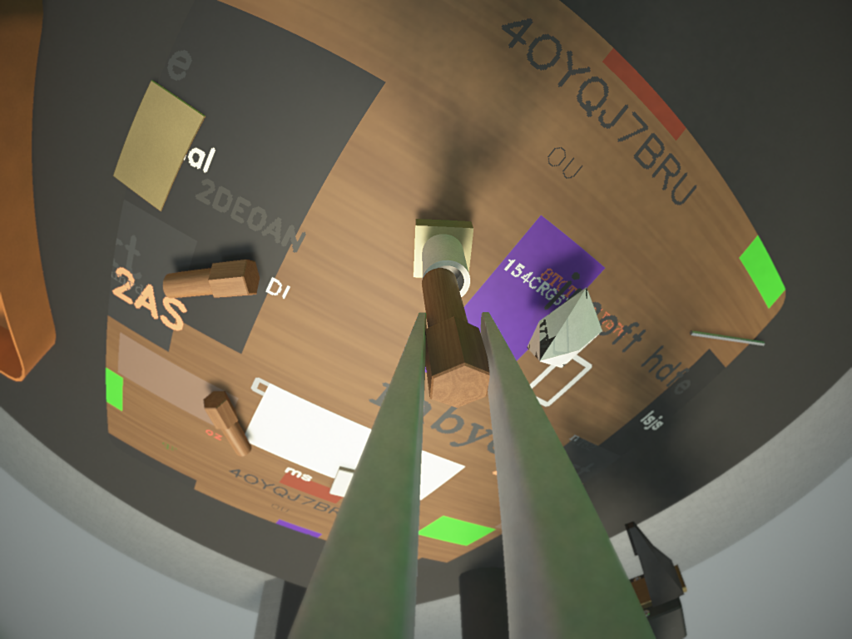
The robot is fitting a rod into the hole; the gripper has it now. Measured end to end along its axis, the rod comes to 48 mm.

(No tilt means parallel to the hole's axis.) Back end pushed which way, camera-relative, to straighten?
Toward the camera.

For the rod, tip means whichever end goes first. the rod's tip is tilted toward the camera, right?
yes

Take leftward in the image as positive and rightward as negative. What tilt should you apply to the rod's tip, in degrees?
-4°

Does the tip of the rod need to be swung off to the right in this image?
Yes.

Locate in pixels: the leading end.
(439, 282)

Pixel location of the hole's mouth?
(446, 281)

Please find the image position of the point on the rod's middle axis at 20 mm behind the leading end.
(446, 319)

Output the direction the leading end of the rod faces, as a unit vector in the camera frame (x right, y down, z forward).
[-0.09, -0.63, 0.77]

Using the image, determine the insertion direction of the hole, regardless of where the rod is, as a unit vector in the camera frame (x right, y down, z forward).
[-0.01, -0.56, 0.83]

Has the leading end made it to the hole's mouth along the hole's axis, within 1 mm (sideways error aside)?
Yes

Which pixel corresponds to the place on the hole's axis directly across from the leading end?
(446, 283)

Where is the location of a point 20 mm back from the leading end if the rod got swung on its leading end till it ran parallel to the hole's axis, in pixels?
(441, 314)

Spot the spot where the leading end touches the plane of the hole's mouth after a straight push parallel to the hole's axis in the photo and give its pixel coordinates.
(439, 281)
